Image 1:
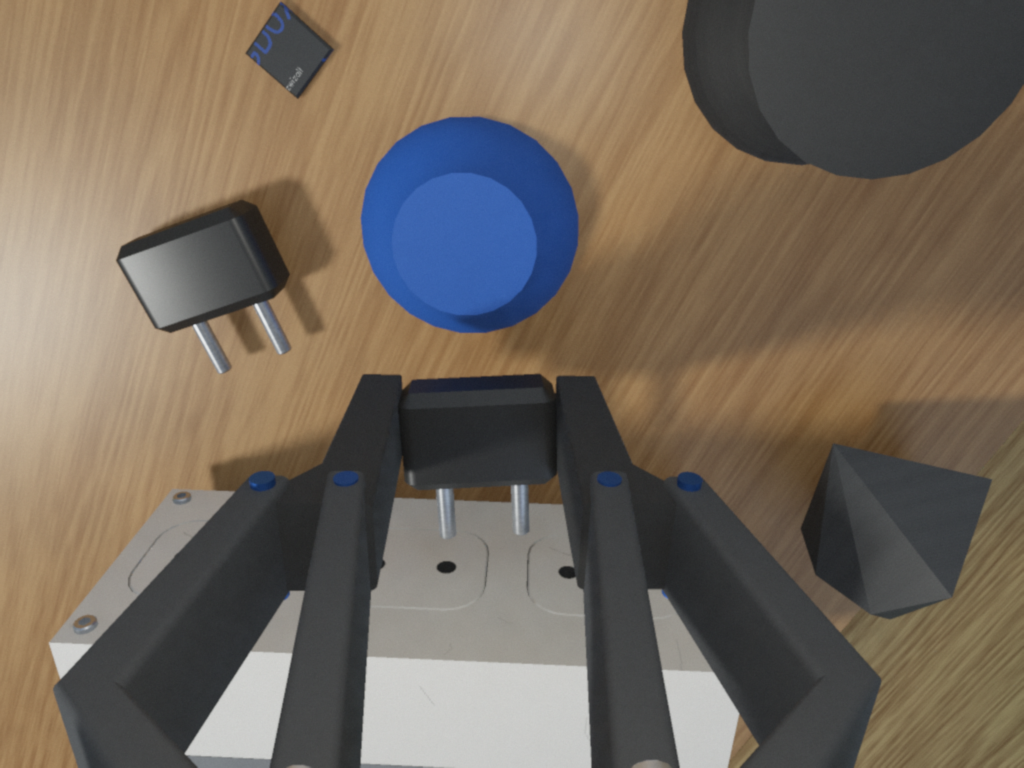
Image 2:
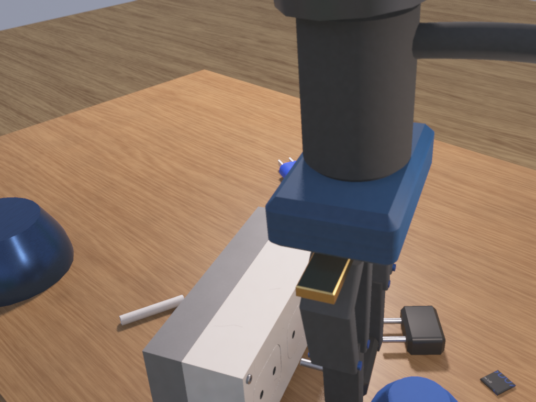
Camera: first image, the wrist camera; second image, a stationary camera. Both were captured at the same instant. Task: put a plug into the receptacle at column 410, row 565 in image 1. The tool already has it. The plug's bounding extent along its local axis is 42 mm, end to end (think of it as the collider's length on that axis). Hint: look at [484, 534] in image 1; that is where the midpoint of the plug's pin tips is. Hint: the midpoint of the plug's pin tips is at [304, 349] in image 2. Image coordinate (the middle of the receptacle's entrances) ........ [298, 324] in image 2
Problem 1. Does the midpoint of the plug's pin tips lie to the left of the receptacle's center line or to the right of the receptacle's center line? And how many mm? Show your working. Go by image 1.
Tip at [484, 534], receptacle at [410, 565]
Gap along the axis ≈ 11.1 mm
Pushed straight in, it lands at [484, 568]
Its miss has a component of 73.5 px to the right
Scale that way ≈ 3.77 px/mm
Offset = 73.5 / 3.77 = 19.5 mm
=> Right, 19.5 mm

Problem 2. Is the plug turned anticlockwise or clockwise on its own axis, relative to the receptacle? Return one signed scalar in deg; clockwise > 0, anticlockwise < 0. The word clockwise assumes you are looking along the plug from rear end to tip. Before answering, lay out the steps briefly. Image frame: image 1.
Across its tip, its midline runs from [440, 536] to [529, 531]
Matched to the receptacle, that would run from [440, 534] to [529, 533]
So it's rolled about 4° anticlockwise
=> -4

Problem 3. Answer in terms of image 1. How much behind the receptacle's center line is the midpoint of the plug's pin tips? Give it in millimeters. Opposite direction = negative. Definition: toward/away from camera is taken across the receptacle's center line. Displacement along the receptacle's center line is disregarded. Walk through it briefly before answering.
Image 1: tip at [484, 534], receptacle at [410, 565]
Image 2: tip at [304, 349], receptacle at [298, 324]
Let g be the gap along the axis, d the offset away from image 1's camera, and s the offset to the right in image 1
s ≈ 19.5 mm
In image 1 it looks 6.6 mm out along the axis: 0.78 g + 0.62 d - 0.04 s = 6.6
In image 2 it looks 13.7 mm across the axis (down is positive): 0.63 d + 0.77 s = 13.7
Solving: g = 11.1 mm, d = -2.1 mm
=> -2.1

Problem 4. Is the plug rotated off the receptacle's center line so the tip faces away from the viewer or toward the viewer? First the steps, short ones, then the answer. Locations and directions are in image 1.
Tip at [484, 534]
30 mm back along its center line: [478, 427]
If it were straight, that would be at [486, 432]
The difference has a component of 5.7 px away from the viewer
At about 1.99 px/mm, that's 5.7 / 1.99 = 2.9 mm
Its rear end leans asin(2.9 / 30) = 6° that way, so its tip points toward the viewer
=> Toward

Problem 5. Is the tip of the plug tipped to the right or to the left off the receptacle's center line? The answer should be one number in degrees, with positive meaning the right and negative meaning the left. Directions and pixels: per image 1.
3

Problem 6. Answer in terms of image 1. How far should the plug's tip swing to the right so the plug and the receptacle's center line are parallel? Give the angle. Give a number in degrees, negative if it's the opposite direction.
-3
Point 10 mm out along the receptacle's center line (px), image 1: [409, 534]
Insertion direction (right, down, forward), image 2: [-0.93, -0.15, 0.34]
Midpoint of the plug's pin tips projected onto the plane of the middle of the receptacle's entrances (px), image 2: [287, 345]

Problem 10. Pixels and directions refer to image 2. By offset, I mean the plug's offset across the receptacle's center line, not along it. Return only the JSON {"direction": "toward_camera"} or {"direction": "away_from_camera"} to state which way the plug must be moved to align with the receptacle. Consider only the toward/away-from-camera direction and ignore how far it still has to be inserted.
{"direction": "away_from_camera"}

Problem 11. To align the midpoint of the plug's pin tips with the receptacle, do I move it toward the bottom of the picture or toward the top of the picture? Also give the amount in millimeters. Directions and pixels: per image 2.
Up, 13.9 mm

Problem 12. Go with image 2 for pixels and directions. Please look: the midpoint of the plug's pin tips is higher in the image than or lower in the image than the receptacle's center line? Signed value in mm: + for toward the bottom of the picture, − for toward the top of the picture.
13.9
